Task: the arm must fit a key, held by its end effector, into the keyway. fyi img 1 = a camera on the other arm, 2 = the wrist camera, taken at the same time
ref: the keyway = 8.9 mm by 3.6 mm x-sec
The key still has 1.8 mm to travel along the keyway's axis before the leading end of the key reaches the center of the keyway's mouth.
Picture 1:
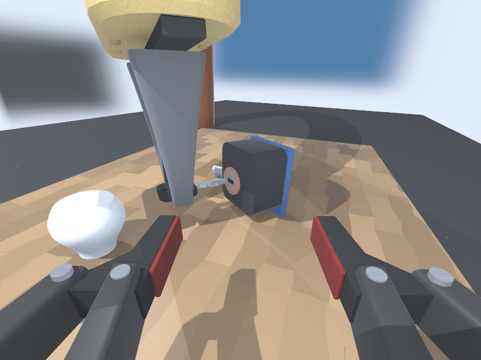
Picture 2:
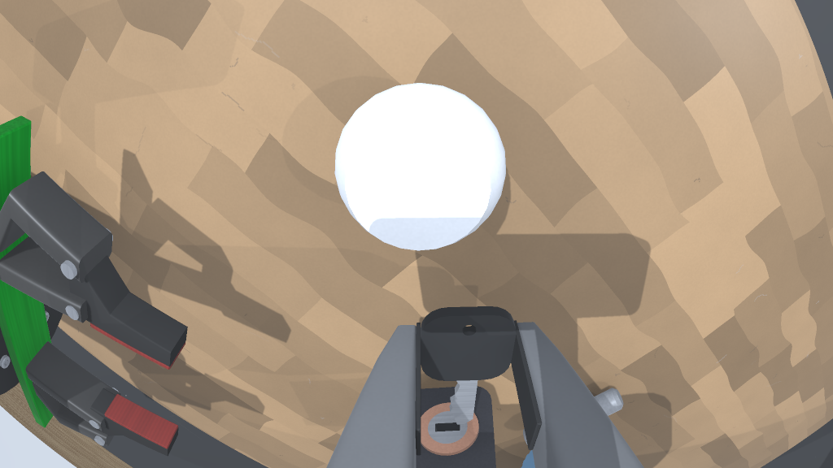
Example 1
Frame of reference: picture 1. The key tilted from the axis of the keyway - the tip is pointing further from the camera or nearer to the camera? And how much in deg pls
nearer, 8°
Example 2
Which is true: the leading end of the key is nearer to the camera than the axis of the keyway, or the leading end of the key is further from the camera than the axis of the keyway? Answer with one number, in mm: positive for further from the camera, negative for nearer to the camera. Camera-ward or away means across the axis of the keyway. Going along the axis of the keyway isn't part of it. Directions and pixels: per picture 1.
4.6
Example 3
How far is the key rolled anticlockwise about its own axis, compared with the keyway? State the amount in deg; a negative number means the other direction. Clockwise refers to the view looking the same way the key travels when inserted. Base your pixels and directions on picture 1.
3
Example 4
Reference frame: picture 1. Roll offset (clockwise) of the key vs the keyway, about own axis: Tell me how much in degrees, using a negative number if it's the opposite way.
-3
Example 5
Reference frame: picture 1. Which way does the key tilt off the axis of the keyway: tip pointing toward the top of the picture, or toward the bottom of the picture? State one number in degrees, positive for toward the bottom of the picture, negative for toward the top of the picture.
2
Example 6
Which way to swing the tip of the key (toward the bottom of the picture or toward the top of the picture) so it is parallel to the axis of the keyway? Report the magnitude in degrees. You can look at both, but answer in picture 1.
up, 2°
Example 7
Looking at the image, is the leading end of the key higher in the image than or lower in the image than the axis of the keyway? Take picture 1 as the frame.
higher
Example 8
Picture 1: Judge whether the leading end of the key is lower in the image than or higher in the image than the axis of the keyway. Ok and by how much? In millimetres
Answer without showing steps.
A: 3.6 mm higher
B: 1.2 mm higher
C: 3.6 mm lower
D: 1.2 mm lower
B
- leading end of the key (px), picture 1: [225, 180]
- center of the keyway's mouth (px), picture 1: [230, 181]
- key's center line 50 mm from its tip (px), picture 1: [160, 193]
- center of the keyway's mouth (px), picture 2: [447, 427]
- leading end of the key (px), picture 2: [460, 421]
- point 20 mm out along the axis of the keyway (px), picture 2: [441, 394]
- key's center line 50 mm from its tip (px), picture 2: [469, 315]
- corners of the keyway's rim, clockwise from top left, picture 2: [435, 423], [460, 422], [460, 430], [435, 431]
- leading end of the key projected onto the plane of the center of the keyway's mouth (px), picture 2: [460, 423]
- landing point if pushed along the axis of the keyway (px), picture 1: [227, 180]
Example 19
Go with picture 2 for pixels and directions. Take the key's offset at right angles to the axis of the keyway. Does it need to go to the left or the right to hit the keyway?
left
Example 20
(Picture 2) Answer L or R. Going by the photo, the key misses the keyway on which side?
R
